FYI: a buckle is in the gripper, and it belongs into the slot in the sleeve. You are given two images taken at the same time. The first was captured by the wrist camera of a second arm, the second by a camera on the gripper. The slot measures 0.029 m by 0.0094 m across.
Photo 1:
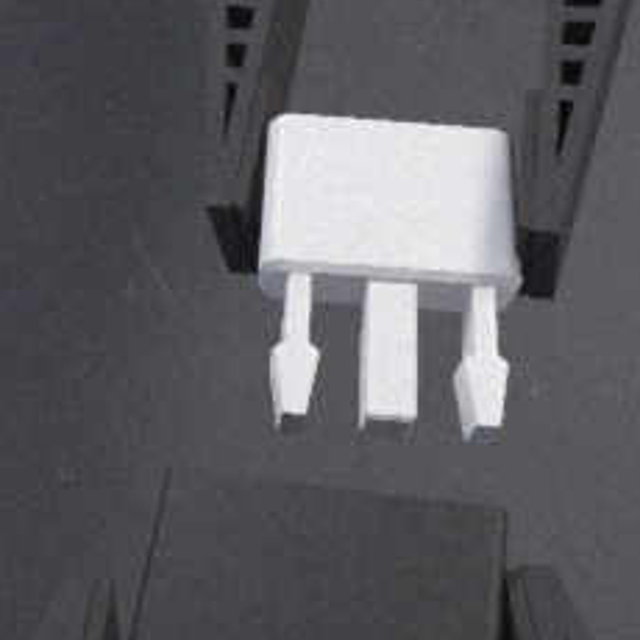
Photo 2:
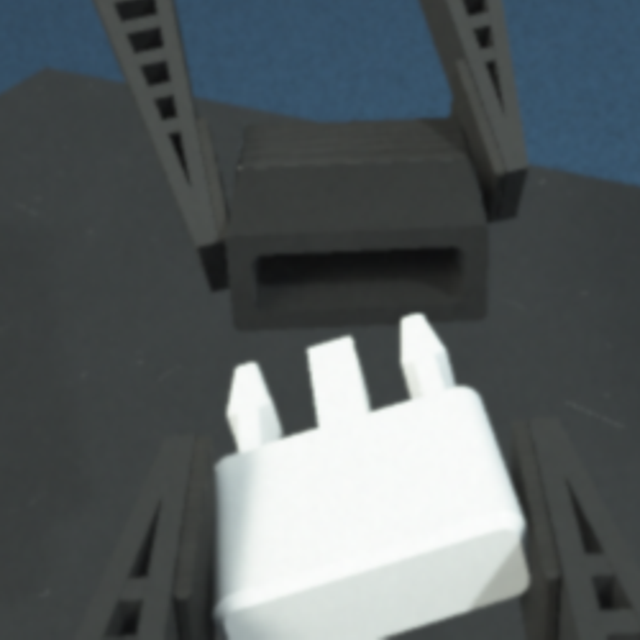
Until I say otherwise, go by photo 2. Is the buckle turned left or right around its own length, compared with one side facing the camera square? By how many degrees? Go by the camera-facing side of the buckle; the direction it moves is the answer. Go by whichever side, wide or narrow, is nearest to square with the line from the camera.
6° left
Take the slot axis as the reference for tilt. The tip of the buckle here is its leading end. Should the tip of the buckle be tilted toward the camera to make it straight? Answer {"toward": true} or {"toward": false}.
{"toward": true}
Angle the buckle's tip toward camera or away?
toward
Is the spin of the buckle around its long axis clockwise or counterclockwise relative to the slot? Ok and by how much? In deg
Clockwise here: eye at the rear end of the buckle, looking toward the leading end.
12° counterclockwise
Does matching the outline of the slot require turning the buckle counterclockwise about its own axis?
no
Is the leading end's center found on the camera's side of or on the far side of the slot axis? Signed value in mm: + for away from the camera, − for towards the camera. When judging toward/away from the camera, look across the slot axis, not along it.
5.0
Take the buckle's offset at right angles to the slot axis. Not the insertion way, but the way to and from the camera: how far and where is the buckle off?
5.0 mm too far from the camera
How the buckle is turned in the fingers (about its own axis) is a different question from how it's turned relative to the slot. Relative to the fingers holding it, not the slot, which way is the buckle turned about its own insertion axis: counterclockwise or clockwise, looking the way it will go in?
Counterclockwise
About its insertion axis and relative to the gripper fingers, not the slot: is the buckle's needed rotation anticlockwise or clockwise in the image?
clockwise
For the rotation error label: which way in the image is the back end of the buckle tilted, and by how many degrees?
Right, 6°
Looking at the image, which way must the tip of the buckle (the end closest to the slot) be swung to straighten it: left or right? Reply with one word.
right
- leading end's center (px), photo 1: [386, 429]
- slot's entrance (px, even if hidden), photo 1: [339, 511]
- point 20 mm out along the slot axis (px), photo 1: [363, 338]
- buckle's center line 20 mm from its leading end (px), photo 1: [388, 267]
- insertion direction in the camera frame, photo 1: [-0.15, 0.82, -0.56]
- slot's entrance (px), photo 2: [359, 279]
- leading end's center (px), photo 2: [336, 365]
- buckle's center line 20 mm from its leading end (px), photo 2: [356, 473]
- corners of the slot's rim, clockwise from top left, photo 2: [250, 255], [465, 245], [465, 303], [254, 312]
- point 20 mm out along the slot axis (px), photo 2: [363, 379]
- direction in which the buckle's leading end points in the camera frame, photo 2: [-0.15, -0.32, 0.93]
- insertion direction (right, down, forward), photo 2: [-0.04, -0.39, 0.92]
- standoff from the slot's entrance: 11.3 mm
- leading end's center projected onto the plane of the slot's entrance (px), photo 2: [336, 310]
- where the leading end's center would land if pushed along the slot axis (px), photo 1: [374, 529]
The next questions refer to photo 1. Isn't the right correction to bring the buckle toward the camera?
Yes
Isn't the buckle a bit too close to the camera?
No
